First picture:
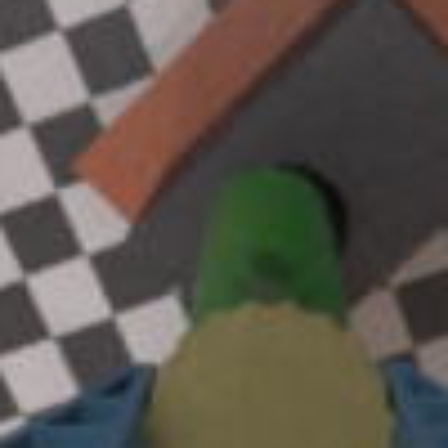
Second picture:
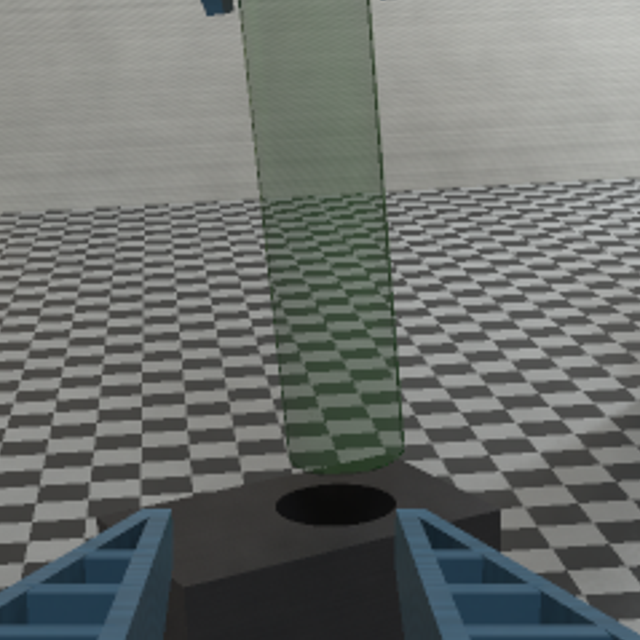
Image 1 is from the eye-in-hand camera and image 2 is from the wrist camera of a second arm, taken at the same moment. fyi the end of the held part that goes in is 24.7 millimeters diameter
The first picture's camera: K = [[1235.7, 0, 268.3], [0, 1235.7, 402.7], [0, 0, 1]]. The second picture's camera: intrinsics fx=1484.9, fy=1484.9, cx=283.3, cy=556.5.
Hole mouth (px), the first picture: [288, 225]
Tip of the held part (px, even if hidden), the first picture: [268, 227]
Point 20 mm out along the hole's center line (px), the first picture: [284, 252]
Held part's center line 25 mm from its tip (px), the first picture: [268, 259]
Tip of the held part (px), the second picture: [346, 456]
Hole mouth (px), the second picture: [335, 504]
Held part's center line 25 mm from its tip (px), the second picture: [336, 342]
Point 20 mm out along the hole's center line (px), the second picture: [332, 415]
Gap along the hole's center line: 12.0 mm
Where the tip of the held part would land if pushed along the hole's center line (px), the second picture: [348, 509]
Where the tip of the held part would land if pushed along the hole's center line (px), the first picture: [271, 212]

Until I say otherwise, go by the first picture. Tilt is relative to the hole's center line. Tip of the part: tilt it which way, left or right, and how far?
3° to the right

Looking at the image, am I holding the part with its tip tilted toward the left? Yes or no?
Yes

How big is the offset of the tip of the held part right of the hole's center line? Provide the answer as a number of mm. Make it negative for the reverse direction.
-4.0

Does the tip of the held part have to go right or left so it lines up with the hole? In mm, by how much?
4.0 mm right

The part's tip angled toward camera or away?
away

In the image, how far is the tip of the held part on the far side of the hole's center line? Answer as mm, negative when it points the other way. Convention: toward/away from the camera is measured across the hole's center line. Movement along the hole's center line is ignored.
-2.2

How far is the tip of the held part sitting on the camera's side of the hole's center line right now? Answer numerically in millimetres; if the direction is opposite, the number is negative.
+2.2
